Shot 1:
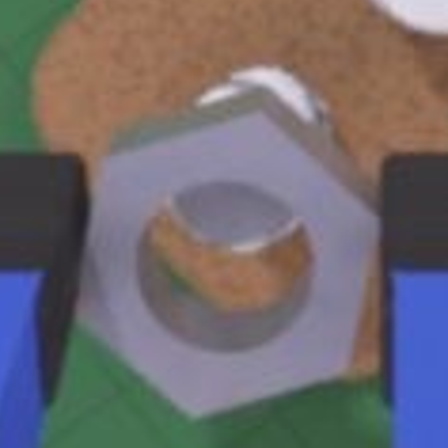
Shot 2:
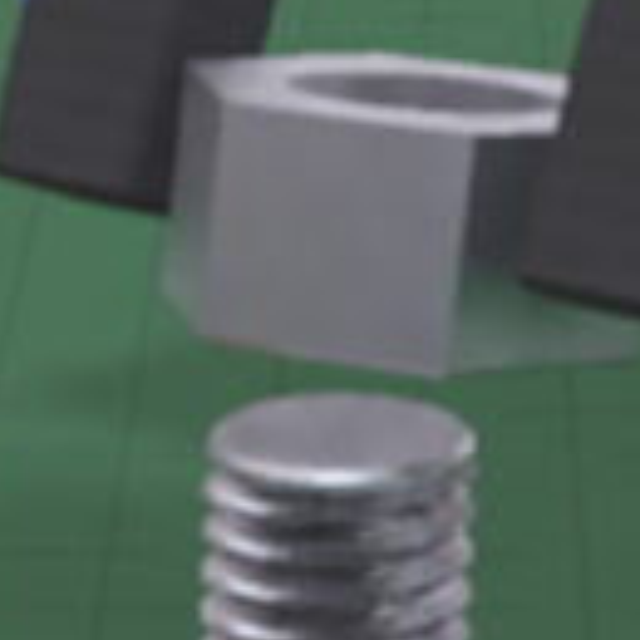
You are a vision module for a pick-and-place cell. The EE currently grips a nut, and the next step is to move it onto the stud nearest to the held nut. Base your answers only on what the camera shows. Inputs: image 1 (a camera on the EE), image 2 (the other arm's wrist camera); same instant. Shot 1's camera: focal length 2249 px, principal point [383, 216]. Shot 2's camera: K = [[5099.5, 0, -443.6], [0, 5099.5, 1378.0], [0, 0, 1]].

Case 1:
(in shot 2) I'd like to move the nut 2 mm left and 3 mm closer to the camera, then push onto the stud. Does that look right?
Not yet. Swing the nut's rear end 5° left and 7° closer to the camera, pivoting on its leading end. Then make that move, and push it straight on.
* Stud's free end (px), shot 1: [238, 173]
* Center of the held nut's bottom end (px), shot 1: [234, 229]
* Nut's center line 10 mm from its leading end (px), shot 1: [225, 267]
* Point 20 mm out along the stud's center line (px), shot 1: [219, 201]
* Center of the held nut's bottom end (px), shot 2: [396, 328]
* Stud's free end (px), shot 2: [340, 432]
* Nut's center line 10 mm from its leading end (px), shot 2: [423, 97]
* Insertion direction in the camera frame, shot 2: [0.04, 0.88, 0.47]
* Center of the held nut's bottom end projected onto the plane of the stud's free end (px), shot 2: [393, 412]
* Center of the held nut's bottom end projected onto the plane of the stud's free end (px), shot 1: [237, 223]
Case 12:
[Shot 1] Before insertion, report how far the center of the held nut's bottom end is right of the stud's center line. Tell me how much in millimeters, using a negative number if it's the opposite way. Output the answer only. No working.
0
